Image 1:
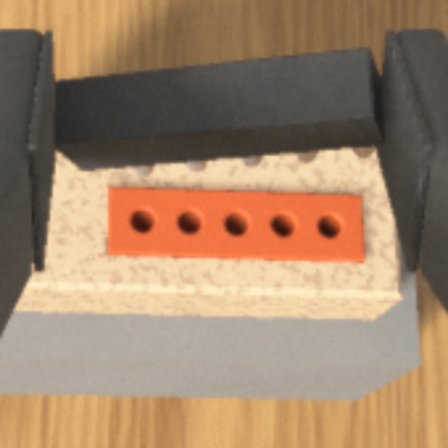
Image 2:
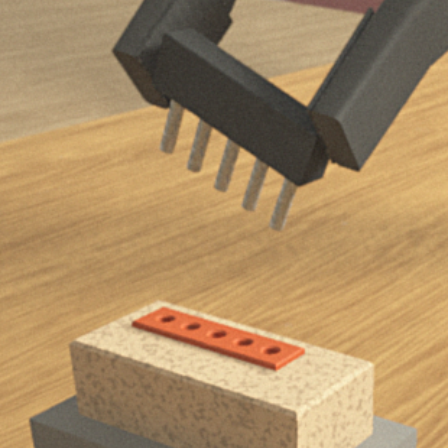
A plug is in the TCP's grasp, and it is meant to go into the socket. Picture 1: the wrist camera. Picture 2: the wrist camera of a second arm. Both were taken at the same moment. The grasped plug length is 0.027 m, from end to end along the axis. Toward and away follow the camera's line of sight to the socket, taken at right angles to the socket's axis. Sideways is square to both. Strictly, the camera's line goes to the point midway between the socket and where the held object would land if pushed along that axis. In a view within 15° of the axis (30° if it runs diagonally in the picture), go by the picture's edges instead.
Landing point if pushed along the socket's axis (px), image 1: [215, 223]
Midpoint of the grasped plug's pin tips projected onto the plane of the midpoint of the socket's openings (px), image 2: [229, 337]
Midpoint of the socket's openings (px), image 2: [216, 333]
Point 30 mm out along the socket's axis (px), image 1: [268, 171]
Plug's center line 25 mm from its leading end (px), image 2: [250, 87]
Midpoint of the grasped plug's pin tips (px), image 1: [251, 157]
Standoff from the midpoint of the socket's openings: 37 mm
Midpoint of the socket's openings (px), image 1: [237, 223]
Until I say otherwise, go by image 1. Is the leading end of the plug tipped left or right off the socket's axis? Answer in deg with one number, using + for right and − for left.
18.3
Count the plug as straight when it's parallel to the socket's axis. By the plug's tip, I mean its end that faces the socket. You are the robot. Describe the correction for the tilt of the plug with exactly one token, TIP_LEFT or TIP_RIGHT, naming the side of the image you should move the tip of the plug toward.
TIP_LEFT
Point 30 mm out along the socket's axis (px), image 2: [209, 215]
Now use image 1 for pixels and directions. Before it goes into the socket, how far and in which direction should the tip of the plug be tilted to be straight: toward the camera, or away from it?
11.9° toward the camera
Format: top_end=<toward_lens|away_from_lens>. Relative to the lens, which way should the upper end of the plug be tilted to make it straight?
top_end=away_from_lens
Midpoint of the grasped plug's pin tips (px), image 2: [220, 188]
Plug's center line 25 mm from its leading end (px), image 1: [209, 101]
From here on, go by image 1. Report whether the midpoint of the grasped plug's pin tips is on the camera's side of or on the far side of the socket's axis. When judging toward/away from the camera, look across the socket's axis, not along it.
Camera's side
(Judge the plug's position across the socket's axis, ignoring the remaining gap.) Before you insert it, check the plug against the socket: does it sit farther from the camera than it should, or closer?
Closer
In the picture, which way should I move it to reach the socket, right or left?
right
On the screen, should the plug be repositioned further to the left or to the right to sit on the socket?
It should be repositioned further to the right.
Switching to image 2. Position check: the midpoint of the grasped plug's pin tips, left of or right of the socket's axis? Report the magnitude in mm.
Right, 3 mm
